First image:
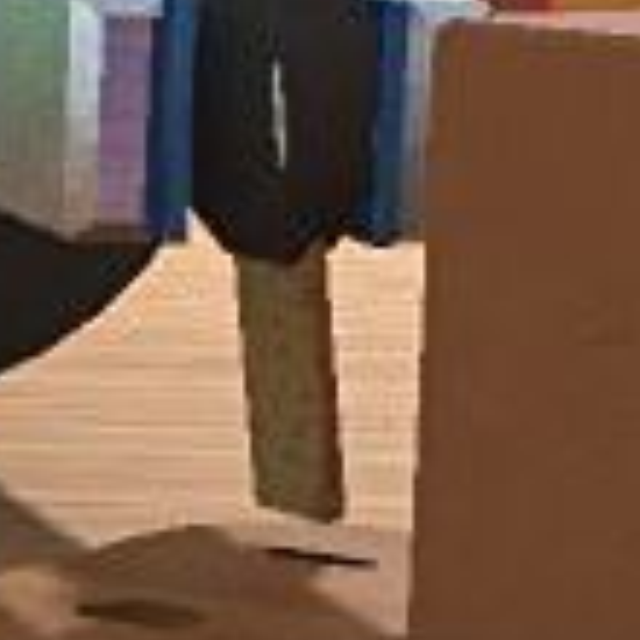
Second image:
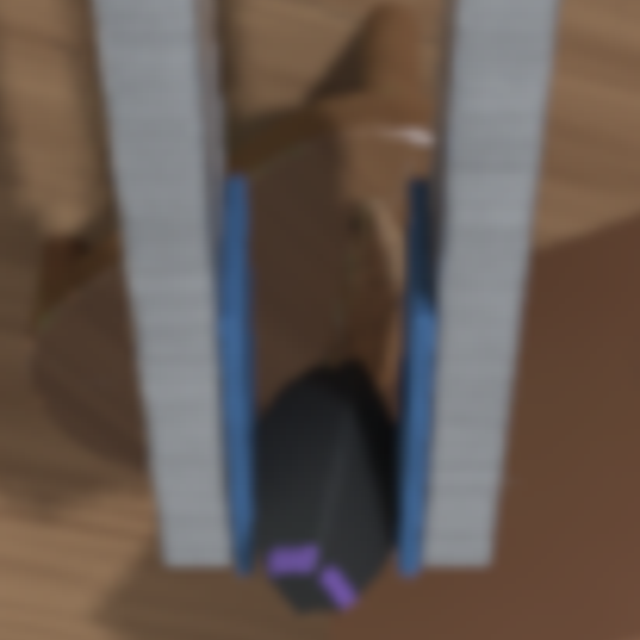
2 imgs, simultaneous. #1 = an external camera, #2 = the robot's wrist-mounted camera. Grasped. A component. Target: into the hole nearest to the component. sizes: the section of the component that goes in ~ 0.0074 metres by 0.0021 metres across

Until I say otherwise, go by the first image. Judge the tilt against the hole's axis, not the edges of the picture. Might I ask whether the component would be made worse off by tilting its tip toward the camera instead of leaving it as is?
No
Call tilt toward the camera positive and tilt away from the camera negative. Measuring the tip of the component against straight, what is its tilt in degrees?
-9°
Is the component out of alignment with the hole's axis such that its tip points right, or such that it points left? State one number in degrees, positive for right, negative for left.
6
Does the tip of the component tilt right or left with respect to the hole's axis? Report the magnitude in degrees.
right, 6 deg
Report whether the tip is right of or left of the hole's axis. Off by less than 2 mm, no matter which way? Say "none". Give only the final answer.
none
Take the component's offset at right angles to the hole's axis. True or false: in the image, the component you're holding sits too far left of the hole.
True
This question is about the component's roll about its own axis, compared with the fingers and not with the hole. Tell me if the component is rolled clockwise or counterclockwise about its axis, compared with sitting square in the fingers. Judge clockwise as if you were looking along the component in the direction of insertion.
counterclockwise
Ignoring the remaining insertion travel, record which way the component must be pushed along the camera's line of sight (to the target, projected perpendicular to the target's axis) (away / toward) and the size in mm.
Toward, 4 mm
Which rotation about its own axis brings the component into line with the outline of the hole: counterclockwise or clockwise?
counterclockwise
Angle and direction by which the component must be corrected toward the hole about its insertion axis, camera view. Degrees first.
15° counterclockwise
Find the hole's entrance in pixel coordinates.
(321, 558)
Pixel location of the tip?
(300, 510)
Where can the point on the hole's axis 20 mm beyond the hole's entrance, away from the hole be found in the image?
(334, 239)
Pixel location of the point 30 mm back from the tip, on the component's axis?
(262, 45)
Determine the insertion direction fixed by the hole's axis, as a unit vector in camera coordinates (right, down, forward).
[-0.04, 0.96, 0.28]
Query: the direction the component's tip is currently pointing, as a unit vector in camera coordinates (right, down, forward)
[0.08, 0.90, 0.43]
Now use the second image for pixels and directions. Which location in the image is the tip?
(385, 227)
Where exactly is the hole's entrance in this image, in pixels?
(384, 243)
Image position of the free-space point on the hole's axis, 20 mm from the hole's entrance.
(384, 407)
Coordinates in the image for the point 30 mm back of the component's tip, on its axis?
(322, 510)
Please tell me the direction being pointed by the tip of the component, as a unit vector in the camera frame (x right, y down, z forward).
[0.18, -0.89, 0.43]
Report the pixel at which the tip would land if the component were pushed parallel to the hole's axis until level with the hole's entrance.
(385, 209)
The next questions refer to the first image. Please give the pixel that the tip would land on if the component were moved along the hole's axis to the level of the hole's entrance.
(299, 545)
